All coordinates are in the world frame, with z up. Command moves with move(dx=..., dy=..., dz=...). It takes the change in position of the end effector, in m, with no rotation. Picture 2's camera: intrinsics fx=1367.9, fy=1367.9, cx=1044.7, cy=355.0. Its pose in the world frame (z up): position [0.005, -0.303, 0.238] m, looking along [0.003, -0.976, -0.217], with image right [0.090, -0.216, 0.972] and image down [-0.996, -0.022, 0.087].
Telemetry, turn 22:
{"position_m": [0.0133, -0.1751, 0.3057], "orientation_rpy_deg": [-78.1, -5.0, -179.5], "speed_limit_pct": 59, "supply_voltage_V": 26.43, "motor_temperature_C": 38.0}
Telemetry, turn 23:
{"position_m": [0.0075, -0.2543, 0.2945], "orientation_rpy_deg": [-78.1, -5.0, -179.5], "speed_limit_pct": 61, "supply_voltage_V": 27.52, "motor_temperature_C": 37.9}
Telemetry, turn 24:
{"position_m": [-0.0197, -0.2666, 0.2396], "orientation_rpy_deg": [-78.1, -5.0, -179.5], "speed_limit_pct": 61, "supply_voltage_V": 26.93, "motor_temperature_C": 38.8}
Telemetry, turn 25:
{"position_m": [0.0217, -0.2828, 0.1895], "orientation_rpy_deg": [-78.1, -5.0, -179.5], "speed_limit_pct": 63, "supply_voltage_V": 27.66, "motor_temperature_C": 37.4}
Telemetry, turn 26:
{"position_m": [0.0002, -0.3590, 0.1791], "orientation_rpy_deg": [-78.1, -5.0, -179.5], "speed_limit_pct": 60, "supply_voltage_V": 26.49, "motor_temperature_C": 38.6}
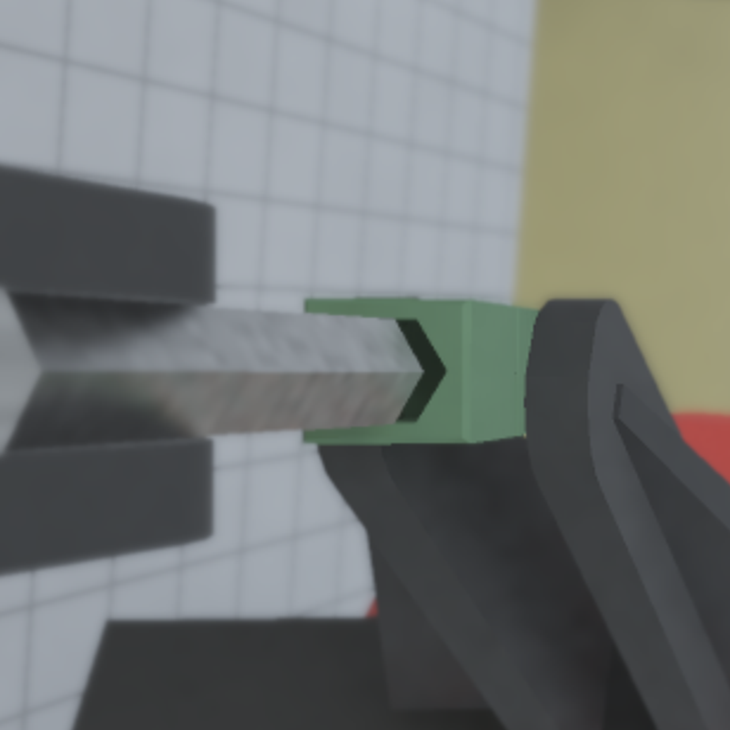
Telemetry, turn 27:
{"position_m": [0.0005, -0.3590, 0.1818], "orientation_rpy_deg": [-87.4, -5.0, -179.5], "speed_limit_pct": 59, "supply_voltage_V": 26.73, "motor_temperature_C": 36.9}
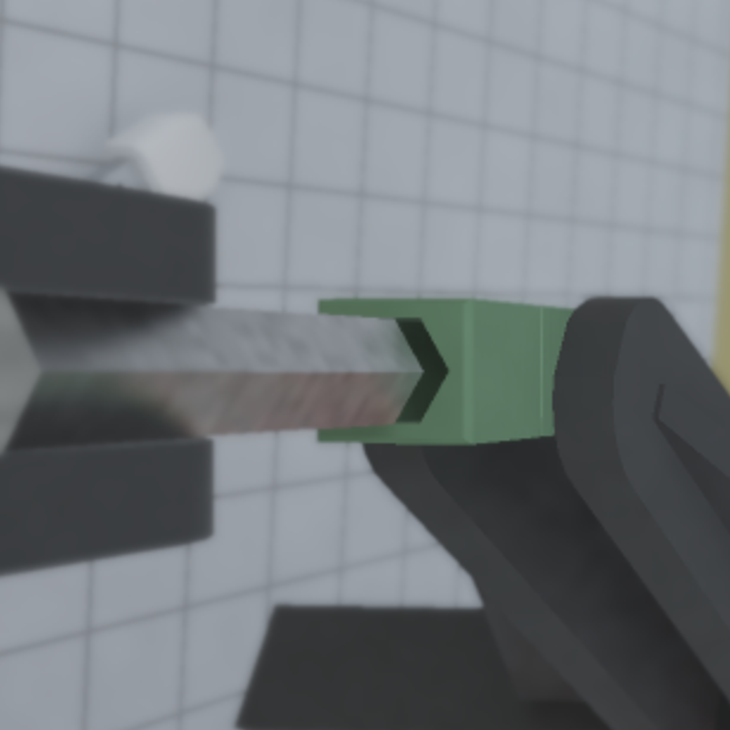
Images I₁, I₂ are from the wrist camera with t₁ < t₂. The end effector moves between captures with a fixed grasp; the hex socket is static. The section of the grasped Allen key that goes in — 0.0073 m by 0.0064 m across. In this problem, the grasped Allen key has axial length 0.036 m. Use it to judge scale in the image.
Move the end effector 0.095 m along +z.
move(dx=0.0000, dy=0.0000, dz=0.0950)
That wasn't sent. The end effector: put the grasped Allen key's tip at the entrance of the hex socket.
move(dx=0.0001, dy=-0.0024, dz=-0.0004)
